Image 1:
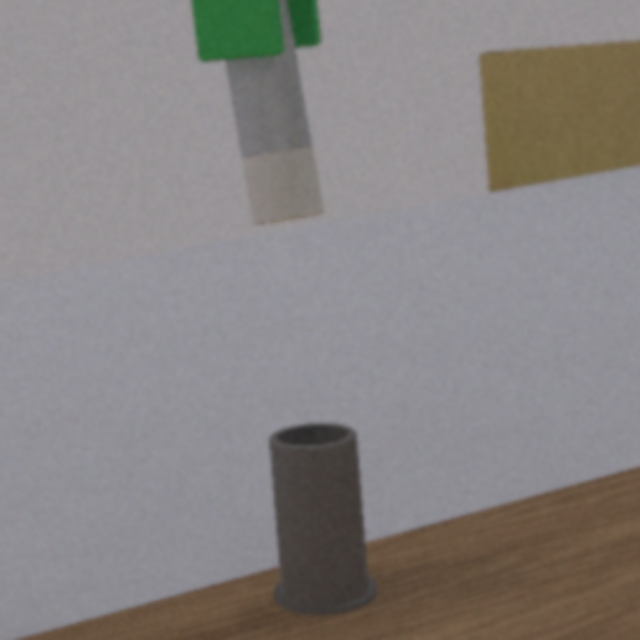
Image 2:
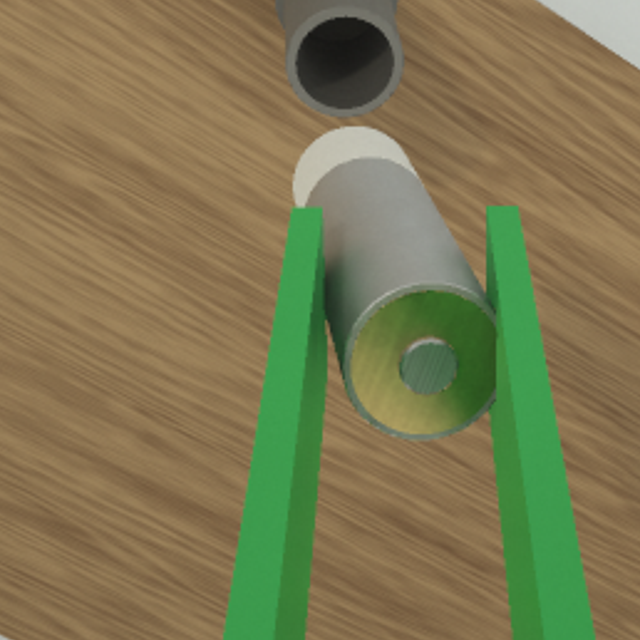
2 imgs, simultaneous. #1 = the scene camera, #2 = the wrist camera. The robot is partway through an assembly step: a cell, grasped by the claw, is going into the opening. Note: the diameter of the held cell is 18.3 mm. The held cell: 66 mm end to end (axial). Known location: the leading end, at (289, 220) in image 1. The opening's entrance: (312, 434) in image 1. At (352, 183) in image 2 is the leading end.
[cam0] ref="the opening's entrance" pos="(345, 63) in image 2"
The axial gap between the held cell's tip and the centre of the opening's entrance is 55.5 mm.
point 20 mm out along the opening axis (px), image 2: (350, 103)
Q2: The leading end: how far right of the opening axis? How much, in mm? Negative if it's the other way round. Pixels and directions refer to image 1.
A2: -1.6
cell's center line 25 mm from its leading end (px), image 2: (375, 238)
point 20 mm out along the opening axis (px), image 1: (306, 357)
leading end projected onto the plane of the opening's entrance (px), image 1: (306, 436)
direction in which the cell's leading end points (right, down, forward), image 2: [-0.15, -0.20, 0.97]
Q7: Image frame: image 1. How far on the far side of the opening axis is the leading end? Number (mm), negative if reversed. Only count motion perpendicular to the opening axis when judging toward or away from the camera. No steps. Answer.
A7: -0.7
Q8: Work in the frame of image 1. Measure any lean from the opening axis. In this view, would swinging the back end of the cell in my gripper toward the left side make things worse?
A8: Yes
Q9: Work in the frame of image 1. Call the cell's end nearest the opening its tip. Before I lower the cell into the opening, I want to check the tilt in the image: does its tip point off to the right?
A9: Yes
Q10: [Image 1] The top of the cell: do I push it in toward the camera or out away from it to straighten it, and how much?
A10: In toward the camera, 7.4 degrees
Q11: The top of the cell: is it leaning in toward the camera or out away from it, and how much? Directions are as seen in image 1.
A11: Out away from the camera, 7.4 degrees
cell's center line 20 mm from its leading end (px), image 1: (275, 142)
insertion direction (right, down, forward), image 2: [-0.07, -0.34, 0.94]
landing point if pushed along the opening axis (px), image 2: (337, 57)
